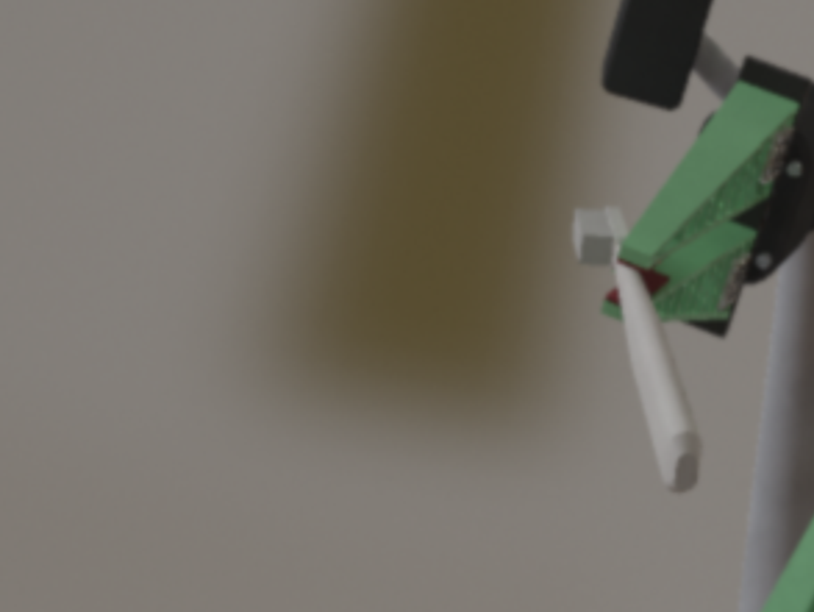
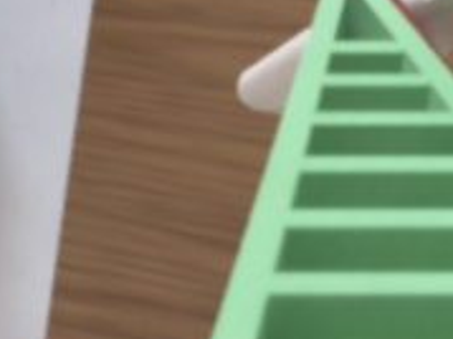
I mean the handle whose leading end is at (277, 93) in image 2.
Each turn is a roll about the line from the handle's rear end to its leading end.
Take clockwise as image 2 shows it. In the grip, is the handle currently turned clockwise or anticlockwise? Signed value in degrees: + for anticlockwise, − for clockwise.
-10
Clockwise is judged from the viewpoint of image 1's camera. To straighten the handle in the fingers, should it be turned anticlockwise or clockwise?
Clockwise
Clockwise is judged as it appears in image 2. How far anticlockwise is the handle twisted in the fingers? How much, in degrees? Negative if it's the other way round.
-10
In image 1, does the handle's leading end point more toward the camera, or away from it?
Toward
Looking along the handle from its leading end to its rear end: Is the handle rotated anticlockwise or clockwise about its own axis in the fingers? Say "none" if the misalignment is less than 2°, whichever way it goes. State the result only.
Anticlockwise
